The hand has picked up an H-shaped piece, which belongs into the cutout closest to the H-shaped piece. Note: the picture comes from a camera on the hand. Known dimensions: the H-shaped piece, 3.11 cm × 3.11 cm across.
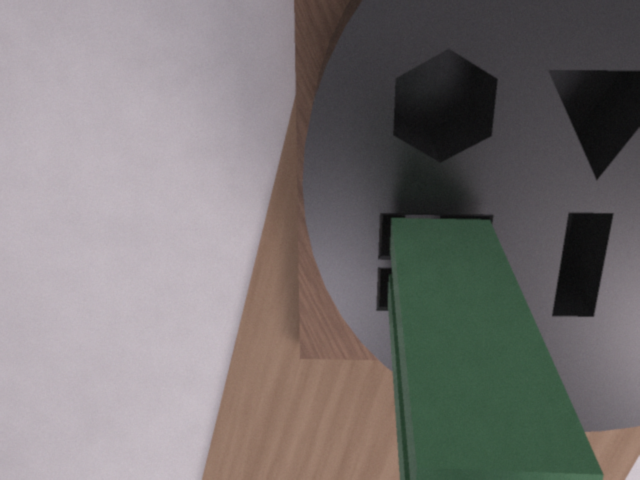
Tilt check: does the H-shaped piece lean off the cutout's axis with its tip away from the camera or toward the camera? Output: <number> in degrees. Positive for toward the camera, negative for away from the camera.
-1
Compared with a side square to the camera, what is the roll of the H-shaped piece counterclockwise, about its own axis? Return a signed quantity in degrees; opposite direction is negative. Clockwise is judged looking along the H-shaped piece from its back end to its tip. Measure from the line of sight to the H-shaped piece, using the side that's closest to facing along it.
-15
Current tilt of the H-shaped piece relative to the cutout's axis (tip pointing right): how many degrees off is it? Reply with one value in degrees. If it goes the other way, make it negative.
1
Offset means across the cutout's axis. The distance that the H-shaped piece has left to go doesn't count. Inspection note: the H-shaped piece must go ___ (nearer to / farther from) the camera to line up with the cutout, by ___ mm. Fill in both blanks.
Farther from, 4.5 mm
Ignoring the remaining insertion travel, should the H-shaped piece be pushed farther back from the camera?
Yes.
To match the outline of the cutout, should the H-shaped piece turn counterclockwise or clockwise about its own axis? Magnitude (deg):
0°
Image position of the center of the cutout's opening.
(432, 264)
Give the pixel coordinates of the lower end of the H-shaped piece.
(437, 262)
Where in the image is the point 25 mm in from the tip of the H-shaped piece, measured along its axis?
(445, 299)
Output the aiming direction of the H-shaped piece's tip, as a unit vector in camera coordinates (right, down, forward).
[0.06, -0.40, 0.91]
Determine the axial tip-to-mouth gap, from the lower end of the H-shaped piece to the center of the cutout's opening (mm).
8.4 mm
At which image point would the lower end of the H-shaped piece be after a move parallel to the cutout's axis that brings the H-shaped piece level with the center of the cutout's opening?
(434, 251)
